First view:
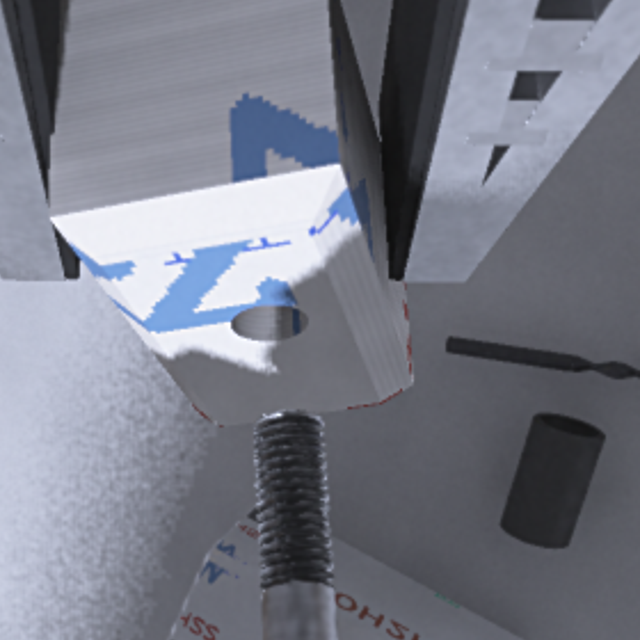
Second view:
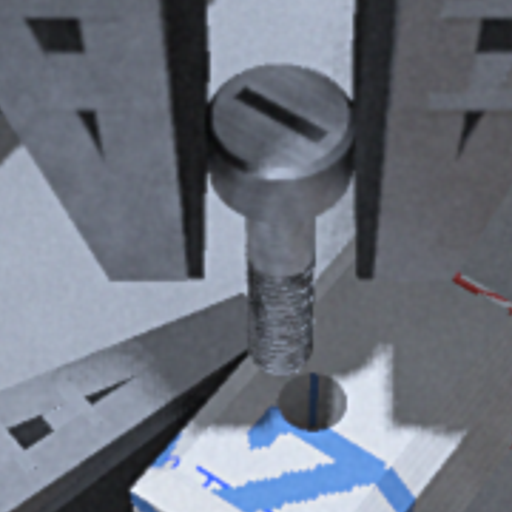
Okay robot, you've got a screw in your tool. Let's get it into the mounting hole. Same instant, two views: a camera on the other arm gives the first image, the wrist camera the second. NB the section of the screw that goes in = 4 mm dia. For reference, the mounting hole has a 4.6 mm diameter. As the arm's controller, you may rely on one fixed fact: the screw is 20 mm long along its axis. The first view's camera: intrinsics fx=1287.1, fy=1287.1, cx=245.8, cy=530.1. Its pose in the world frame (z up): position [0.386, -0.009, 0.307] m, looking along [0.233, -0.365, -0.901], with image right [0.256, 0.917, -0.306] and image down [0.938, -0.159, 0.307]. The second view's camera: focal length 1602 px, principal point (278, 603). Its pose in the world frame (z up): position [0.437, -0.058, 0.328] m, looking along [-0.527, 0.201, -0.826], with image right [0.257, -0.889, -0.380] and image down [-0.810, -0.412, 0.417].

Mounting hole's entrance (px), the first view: (269, 323)
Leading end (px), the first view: (288, 422)
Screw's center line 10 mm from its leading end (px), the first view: (298, 598)
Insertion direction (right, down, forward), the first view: [-0.04, -0.95, 0.31]
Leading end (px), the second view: (280, 349)
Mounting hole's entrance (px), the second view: (312, 402)
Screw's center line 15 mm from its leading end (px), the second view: (280, 185)
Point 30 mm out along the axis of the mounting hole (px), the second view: (323, 64)
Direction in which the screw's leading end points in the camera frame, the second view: [0.00, 0.44, 0.90]
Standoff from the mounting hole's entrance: 7.2 mm
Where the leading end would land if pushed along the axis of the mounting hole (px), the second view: (280, 413)
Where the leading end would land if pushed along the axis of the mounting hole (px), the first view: (282, 305)
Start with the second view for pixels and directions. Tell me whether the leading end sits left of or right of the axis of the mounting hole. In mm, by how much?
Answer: 2.1 mm left
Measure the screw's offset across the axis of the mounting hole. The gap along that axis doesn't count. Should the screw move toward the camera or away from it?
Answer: away
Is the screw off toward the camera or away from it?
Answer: toward
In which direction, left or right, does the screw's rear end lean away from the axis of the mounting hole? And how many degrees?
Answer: 0.0 degrees
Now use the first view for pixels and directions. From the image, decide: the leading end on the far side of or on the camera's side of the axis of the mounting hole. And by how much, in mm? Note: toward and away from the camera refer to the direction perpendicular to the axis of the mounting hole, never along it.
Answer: 2.1 mm to the camera's side
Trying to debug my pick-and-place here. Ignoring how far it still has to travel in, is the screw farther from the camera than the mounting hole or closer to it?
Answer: Closer
